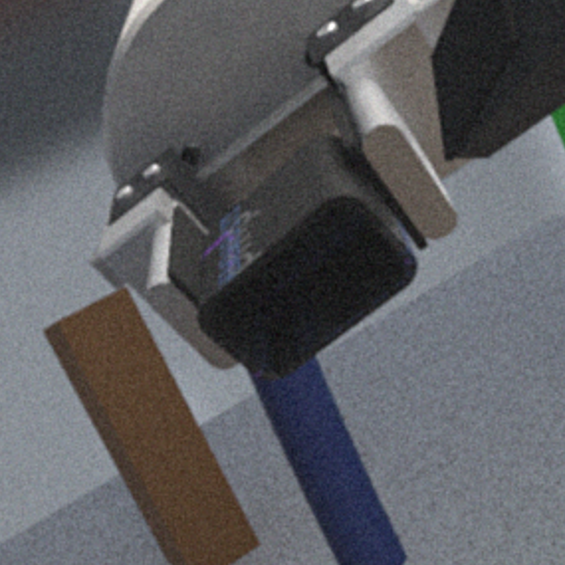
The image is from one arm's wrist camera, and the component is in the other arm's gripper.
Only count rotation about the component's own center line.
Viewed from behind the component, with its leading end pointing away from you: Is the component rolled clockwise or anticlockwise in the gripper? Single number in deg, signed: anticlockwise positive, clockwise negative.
-6
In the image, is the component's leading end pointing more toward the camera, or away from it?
toward
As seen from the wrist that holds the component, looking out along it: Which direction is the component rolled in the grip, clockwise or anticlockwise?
clockwise
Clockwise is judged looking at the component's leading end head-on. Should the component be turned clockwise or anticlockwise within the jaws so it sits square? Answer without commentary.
clockwise
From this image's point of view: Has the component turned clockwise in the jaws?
no
